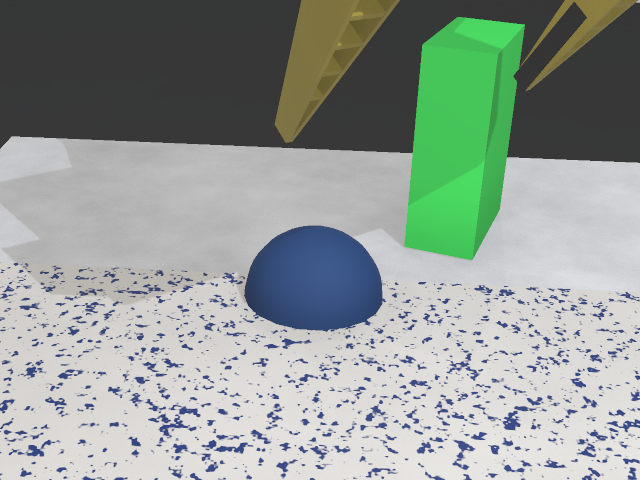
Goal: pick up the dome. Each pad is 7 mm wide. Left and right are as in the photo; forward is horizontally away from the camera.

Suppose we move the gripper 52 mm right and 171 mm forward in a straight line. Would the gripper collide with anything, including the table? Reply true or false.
false
